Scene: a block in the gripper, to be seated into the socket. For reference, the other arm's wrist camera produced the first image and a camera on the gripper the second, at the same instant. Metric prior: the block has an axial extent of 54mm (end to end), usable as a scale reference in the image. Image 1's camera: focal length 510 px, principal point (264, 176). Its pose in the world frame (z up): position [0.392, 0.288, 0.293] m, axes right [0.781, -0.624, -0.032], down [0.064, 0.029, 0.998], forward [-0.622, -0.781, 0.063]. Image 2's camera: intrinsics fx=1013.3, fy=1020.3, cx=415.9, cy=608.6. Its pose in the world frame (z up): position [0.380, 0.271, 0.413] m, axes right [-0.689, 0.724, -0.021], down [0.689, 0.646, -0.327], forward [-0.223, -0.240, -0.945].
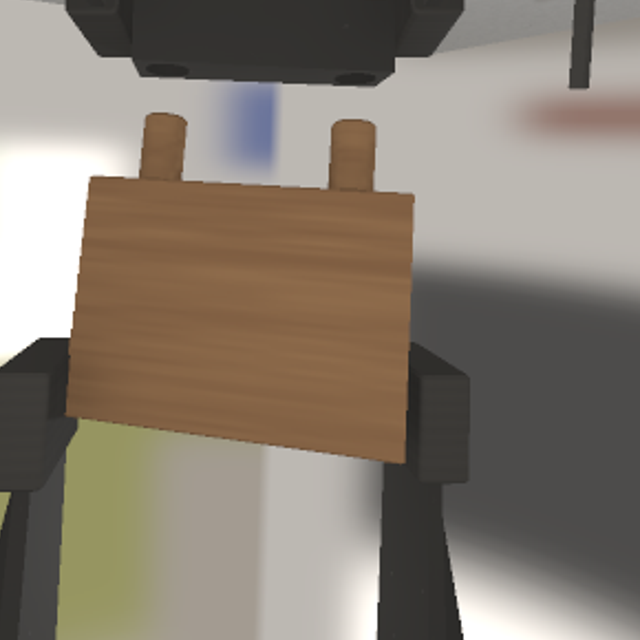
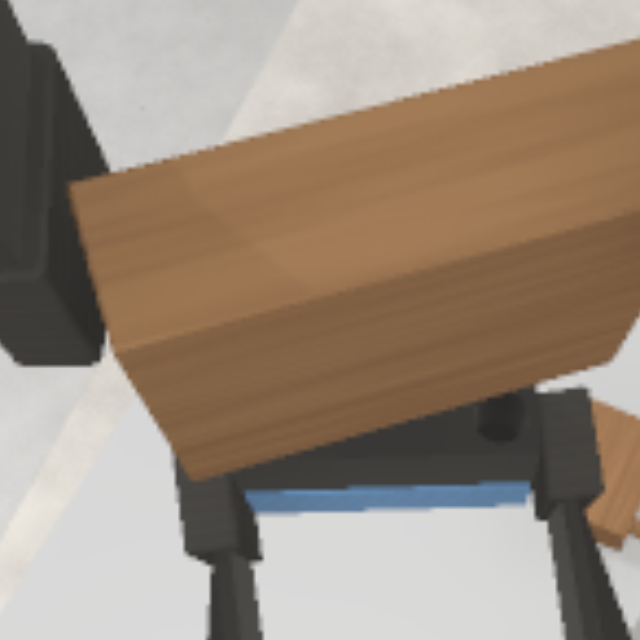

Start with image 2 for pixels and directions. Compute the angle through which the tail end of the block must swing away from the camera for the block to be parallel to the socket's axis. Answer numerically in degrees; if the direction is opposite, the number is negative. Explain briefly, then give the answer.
If it were straight, the block would be seen about 23° from end-on
It's seen about 20° from end-on
Its tail end leans 23 - 20 = 3° toward the camera, so its leading end points away from the camera
So: 3
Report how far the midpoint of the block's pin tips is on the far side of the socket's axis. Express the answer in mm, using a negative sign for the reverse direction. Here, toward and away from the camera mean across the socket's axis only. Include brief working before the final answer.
Image 2: leading end at (385, 399), socket at (381, 420)
Image 1: leading end at (257, 120), socket at (263, 74)
Let g be the gap along the axis, d the offset away from image 2's camera, and s the offset to the right in image 2
s ≈ 0.9 mm
In image 2 it looks 2.7 mm out along the axis: 0.38 g + 0.93 d - 0.01 s = 2.7
In image 1 it looks 8.3 mm out along the axis: 0.97 g + 0.26 d = 8.3
Solving: g = 8.7 mm, d = -0.7 mm
So: -0.7
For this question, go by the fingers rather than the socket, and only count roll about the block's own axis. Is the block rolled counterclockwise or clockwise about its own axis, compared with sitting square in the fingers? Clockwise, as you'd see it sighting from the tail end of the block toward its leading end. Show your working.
Across its leading end, its midline runs from (236, 441) to (530, 358)
Square in the fingers, that would run from (230, 401) to (537, 398)
So it's rolled about 16° counterclockwise
So: Counterclockwise
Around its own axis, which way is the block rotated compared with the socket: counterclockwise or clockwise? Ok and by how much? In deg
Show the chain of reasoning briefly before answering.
Across its leading end, its midline runs from (236, 441) to (530, 358)
Matched to the socket, that would run from (230, 401) to (537, 398)
So it's rolled about 16° counterclockwise
So: 16 degrees counterclockwise
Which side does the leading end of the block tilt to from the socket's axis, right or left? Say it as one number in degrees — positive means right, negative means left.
-3
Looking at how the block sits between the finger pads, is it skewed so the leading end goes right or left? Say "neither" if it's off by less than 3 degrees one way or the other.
neither
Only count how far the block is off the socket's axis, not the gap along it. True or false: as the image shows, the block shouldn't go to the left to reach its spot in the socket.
False
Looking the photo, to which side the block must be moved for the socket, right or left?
Left
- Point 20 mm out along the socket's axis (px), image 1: (261, 180)
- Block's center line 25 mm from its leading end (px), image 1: (246, 255)
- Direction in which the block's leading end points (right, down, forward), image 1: [0.07, -0.99, 0.13]
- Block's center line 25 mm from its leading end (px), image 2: (389, 323)
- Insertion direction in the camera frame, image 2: [0.02, 0.20, 0.98]
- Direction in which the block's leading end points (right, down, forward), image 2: [-0.05, 0.15, 0.99]
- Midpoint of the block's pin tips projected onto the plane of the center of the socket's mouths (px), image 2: (388, 423)
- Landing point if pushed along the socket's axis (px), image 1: (258, 73)
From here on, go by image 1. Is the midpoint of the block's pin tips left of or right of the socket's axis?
Left
